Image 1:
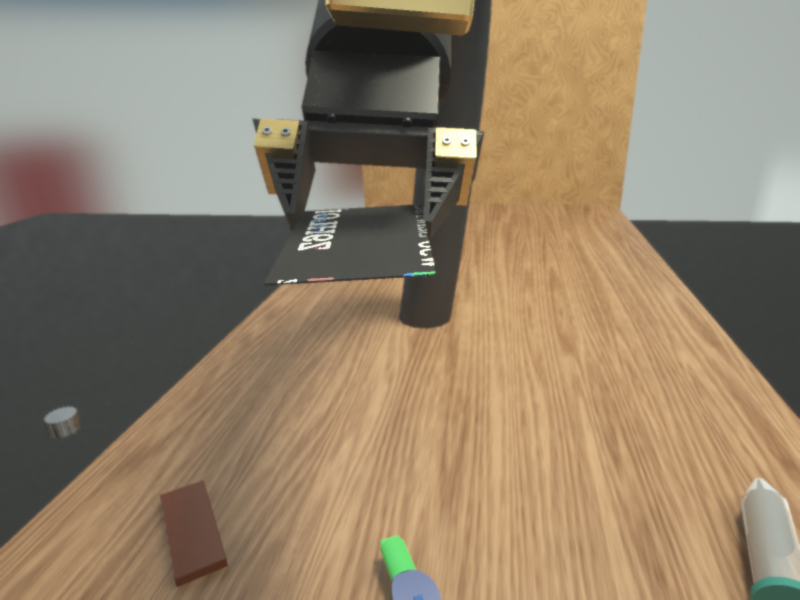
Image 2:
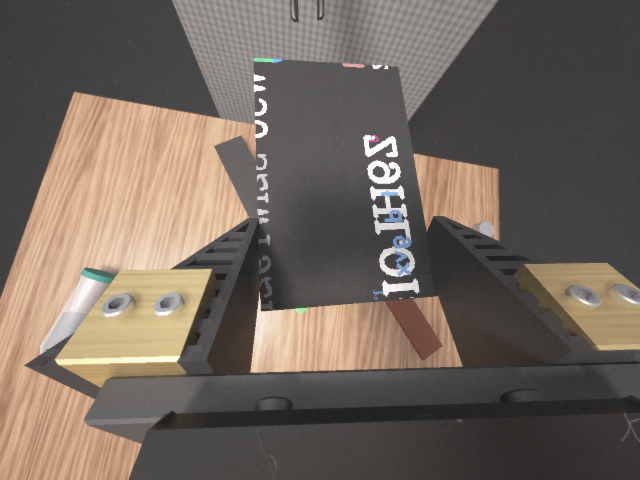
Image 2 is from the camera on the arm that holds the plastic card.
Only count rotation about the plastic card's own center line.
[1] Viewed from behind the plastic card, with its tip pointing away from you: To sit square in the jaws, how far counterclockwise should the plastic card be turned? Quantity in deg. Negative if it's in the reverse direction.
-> 6
